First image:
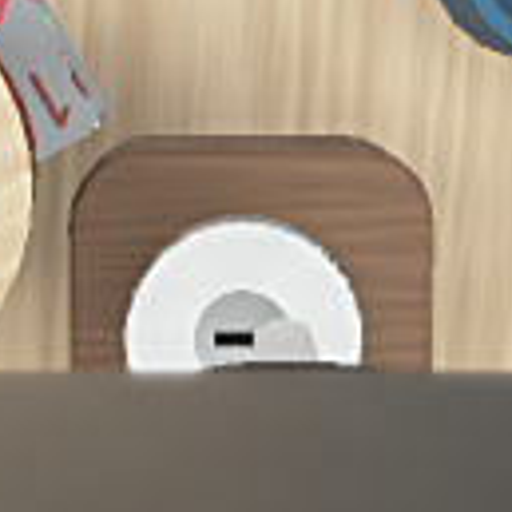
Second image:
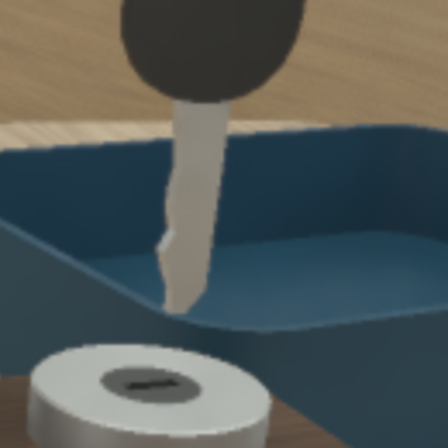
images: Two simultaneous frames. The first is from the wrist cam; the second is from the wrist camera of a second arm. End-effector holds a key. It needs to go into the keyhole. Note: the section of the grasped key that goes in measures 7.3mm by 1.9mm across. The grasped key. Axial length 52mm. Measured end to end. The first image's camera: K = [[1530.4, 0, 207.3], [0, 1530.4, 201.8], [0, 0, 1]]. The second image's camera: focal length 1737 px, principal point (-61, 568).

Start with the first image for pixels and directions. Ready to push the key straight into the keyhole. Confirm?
Not yet. Shift the key 4 mm left and 3 mm down in the image. Then slide it straight in.
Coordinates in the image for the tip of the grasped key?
(277, 326)
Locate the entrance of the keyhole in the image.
(243, 339)
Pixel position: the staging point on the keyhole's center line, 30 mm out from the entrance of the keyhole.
(249, 391)
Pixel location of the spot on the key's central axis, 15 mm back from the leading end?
(283, 350)
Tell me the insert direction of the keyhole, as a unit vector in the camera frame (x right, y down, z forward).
[0.00, -0.11, 0.99]
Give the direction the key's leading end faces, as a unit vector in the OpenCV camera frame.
[0.00, -0.11, 0.99]
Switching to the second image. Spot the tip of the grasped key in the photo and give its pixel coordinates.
(174, 311)
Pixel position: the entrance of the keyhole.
(151, 385)
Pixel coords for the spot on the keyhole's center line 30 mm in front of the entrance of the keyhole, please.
(180, 158)
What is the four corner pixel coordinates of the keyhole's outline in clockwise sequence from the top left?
(121, 384), (172, 379), (180, 385), (129, 390)
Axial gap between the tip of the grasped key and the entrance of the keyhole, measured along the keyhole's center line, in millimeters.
9 mm
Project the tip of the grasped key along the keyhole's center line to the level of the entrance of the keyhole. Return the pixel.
(166, 373)
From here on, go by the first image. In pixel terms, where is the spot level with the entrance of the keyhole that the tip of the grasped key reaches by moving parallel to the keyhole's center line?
(274, 313)
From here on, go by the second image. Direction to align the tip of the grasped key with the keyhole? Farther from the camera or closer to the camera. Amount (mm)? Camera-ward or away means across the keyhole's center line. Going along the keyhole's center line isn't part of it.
5 mm closer
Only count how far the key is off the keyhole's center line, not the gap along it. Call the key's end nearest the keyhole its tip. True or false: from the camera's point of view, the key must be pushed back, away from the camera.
False
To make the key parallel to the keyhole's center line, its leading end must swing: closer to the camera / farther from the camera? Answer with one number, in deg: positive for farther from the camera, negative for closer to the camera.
0
